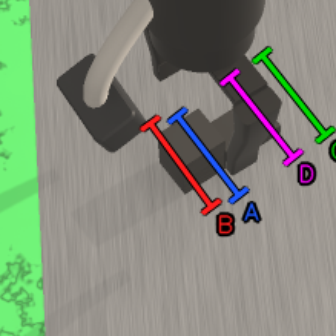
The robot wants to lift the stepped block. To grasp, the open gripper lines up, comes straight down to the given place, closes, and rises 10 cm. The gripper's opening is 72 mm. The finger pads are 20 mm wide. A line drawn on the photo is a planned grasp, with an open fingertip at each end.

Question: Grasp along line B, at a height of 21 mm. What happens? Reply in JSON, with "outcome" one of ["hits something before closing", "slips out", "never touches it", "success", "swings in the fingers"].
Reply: {"outcome": "success"}
